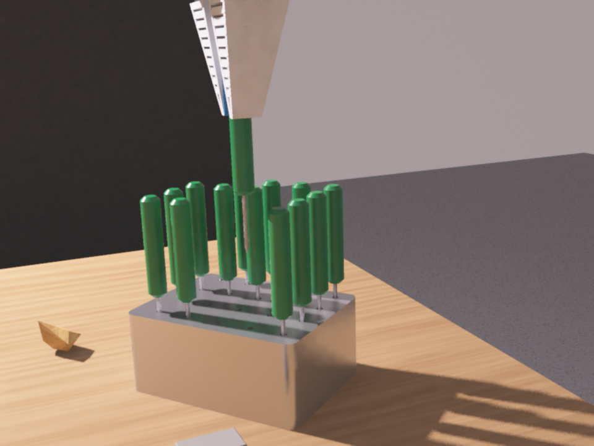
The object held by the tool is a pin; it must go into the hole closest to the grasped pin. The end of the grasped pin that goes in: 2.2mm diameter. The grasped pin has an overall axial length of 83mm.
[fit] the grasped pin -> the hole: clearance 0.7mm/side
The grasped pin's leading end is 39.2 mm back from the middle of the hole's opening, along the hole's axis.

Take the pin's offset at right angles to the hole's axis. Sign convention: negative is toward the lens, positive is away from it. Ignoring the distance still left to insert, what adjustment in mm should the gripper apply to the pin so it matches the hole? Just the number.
2.1
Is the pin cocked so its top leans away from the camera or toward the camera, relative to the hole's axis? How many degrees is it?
0°
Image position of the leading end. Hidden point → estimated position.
[247, 253]
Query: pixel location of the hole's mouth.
[250, 328]
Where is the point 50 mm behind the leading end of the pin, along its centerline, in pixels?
[242, 149]
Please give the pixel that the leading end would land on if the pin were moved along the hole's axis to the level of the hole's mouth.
[251, 329]
